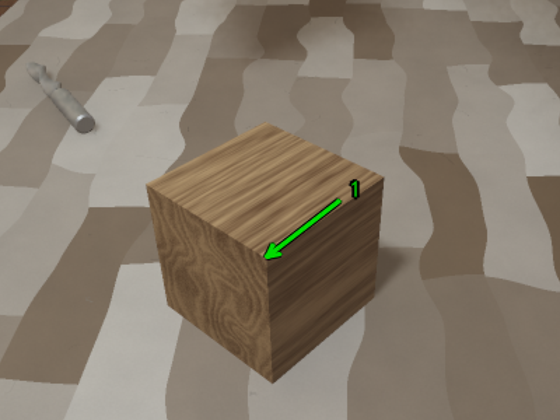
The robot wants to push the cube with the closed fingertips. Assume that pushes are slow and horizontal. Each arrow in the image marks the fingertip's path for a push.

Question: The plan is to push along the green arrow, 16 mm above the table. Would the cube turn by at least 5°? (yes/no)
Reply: yes
